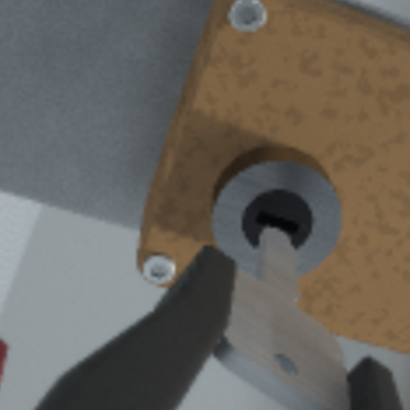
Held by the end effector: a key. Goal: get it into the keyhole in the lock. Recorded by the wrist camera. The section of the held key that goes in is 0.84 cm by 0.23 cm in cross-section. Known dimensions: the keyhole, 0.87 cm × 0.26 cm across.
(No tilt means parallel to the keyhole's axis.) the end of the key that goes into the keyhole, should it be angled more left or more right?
left

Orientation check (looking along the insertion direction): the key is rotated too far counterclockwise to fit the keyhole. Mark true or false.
False

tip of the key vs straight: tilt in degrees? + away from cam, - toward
+2°
